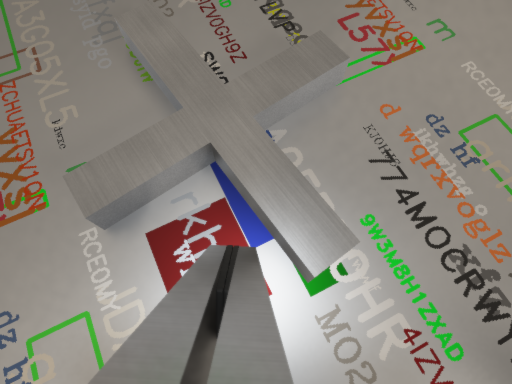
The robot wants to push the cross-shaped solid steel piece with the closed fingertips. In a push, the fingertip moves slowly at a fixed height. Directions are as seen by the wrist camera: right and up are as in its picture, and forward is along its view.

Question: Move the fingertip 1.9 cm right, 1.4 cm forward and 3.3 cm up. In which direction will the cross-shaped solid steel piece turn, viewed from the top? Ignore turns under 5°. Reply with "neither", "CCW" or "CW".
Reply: CCW

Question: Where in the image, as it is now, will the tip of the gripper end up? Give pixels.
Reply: [281, 175]

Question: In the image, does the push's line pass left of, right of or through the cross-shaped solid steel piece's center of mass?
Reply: Right of it

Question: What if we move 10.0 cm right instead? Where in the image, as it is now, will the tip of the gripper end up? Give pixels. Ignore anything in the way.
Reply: [511, 265]
